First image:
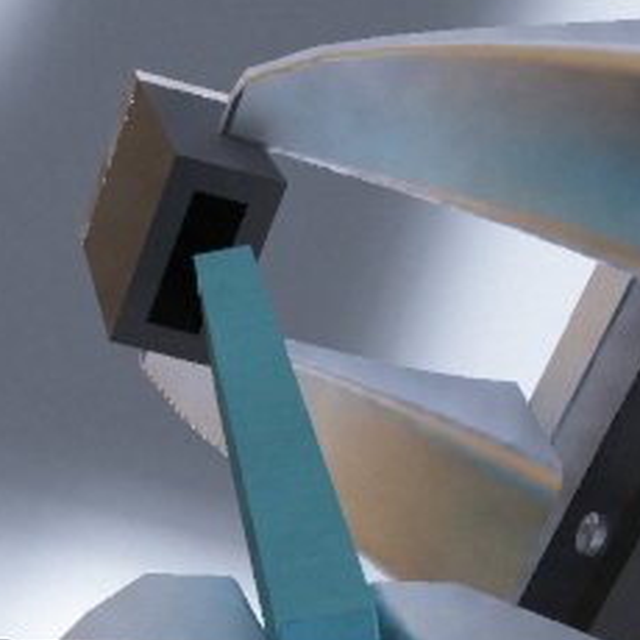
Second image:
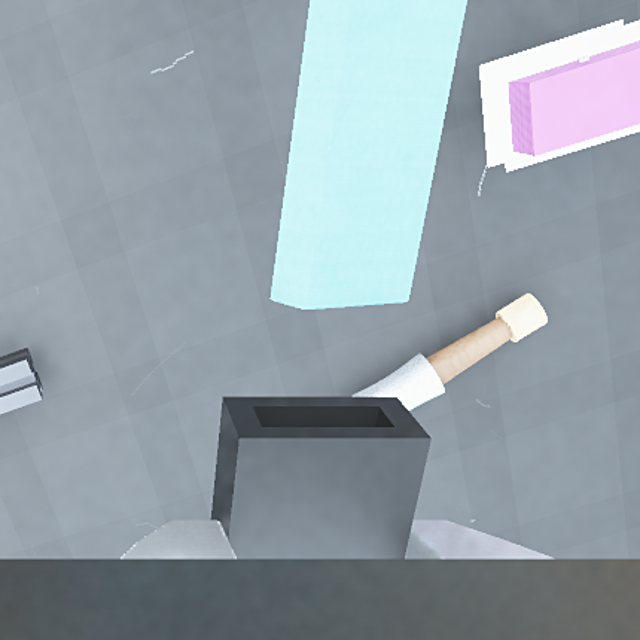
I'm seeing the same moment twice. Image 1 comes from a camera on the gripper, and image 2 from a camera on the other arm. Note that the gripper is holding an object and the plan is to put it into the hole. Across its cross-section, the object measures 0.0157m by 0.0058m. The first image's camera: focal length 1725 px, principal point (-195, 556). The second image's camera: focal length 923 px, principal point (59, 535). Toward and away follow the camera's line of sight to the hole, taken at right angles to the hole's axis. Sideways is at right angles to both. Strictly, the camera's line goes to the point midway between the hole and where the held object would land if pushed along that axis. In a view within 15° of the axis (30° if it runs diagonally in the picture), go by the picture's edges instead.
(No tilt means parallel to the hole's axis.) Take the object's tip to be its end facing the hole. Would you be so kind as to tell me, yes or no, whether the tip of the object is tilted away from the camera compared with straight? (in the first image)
Yes
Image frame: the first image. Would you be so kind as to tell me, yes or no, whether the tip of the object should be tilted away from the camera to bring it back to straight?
No
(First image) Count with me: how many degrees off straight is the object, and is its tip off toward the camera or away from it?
6 degrees, away from the camera.
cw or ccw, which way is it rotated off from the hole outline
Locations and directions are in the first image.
ccw
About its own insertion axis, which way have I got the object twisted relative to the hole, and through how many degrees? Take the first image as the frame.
Counterclockwise, through 28 degrees.
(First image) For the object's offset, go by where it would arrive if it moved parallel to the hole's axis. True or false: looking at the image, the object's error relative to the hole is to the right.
True
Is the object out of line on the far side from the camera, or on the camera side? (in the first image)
On the far side from the camera, 2 mm.
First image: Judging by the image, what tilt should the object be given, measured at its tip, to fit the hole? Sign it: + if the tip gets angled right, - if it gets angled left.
-3°
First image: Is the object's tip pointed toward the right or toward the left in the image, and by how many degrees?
Toward the right, 3°
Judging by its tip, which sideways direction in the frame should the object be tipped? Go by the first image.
Left
